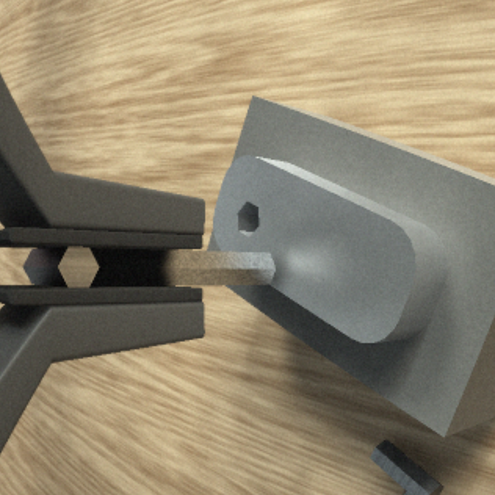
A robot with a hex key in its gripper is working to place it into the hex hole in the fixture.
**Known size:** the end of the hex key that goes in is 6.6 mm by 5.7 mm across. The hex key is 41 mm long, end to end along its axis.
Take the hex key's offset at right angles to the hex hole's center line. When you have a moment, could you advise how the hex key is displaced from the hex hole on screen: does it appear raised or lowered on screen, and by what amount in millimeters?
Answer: Lowered, 9 mm

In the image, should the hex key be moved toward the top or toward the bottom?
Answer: Top

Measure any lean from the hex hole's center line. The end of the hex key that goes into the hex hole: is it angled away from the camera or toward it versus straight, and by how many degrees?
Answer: Toward the camera, 2°

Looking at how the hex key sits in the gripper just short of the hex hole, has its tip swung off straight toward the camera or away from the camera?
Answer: Its tip has swung 2° toward the camera.

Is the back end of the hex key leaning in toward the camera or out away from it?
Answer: away

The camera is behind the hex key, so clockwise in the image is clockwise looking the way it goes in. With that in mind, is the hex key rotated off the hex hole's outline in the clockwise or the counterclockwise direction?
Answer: It's rotated off in the counterclockwise direction.

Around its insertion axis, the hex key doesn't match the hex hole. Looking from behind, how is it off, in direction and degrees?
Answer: Counter-clockwise by 23°

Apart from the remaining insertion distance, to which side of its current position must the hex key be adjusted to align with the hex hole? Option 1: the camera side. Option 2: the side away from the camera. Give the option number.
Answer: 2
